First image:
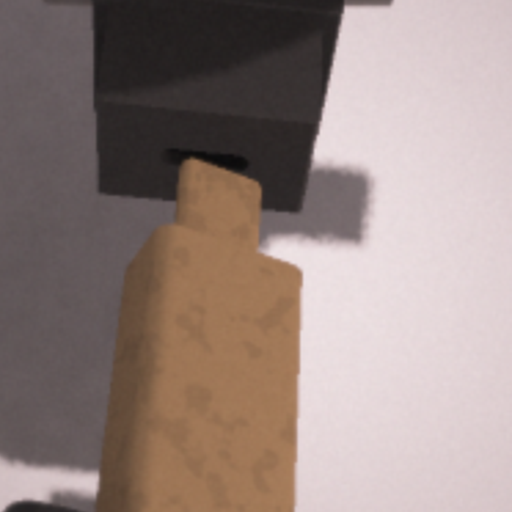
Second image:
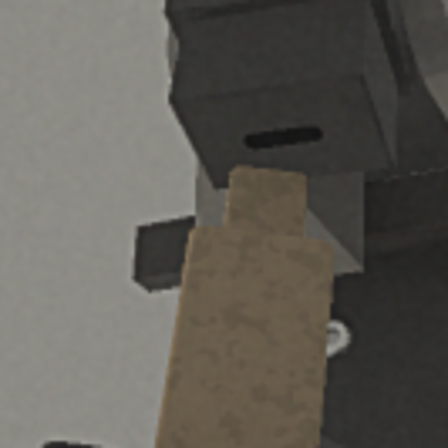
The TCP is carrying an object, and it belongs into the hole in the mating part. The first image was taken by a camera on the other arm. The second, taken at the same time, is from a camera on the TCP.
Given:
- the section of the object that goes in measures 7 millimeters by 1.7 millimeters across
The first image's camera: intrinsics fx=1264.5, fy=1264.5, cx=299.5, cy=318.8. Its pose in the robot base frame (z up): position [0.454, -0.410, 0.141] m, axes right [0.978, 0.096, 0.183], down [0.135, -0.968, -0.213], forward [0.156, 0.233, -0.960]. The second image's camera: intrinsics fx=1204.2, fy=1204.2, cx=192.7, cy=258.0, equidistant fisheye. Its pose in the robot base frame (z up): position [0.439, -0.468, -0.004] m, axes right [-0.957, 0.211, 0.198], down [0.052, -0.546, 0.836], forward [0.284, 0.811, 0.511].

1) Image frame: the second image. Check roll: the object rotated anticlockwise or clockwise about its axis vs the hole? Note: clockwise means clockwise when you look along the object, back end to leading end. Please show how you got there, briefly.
Across its leading end, its midline runs from [231, 171] to [308, 180]
Matched to the hole, that would run from [233, 180] to [307, 170]
So it's rolled about 21° clockwise
Final answer: Clockwise
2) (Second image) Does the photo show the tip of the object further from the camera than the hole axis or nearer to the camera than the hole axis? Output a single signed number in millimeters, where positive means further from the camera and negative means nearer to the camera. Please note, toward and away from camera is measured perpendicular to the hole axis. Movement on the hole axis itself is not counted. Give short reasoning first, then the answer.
The second image: leading end at [270, 175], hole at [283, 137]
The first image: leading end at [221, 175], hole at [204, 160]
Let g be the gap along the axis, d the offset away from the second image's camera, and s the offset to the right in the second image
s ≈ -0.8 mm
In the second image it looks 3.5 mm out along the axis: 0.74 g + 0.67 d = 3.5
In the first image it looks 1.1 mm out along the axis: 0.76 g - 0.6 d - 0.23 s = 1.1
Solving: g = 2.8 mm, d = 2.1 mm
Final answer: 2.1
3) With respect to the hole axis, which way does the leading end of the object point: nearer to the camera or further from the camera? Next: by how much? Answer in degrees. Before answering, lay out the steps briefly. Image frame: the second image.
If it were straight, the object would be seen about 50° from end-on
It's seen about 50° from end-on
Its back end leans 50 - 50 = 0°
Final answer: 0 degrees
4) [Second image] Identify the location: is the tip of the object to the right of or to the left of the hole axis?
Left
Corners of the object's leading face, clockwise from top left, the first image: [186, 155], [264, 183], [254, 195], [177, 167]
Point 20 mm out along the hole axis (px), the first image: [185, 369]
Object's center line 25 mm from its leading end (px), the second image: [239, 424]
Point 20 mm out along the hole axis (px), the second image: [261, 326]
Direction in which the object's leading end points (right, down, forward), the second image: [0.13, -0.80, 0.58]
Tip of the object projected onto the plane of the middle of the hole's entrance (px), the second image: [272, 151]
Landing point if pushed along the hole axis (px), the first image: [223, 148]
